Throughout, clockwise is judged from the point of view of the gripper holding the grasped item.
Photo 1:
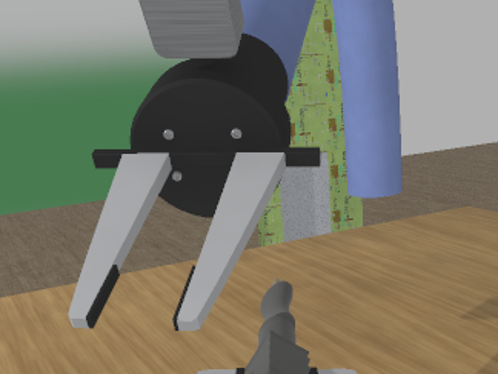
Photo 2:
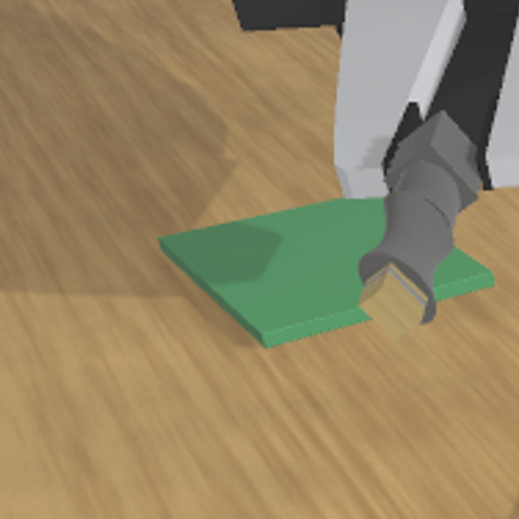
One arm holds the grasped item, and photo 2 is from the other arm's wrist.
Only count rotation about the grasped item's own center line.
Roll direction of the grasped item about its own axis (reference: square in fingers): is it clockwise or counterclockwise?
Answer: Clockwise
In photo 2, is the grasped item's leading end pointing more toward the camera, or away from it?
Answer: Toward
